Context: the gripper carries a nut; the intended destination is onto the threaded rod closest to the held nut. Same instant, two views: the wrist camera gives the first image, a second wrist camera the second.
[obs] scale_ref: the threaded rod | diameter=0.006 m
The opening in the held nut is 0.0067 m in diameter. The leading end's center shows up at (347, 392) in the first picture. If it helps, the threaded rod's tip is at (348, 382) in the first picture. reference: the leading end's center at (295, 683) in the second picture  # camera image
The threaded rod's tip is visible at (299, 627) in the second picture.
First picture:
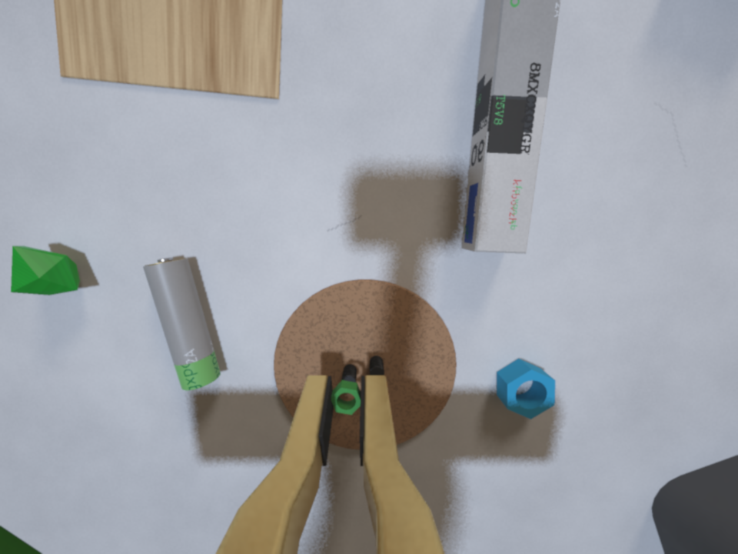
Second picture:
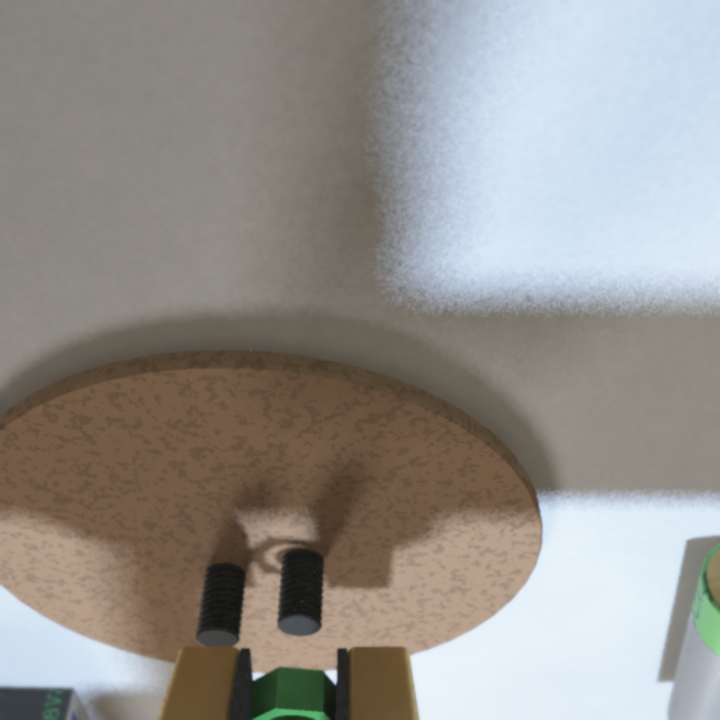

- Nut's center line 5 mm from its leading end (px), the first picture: (346, 401)
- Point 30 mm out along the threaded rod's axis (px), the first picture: (341, 439)
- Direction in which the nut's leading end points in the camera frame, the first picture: [0.00, -0.18, 0.98]
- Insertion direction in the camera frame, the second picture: [0.00, -0.73, 0.69]
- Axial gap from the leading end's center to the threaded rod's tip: 7 mm
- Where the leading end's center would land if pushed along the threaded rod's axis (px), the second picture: (299, 627)
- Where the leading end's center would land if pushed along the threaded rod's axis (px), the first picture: (348, 382)

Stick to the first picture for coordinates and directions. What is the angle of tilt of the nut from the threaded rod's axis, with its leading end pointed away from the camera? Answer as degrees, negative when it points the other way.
0
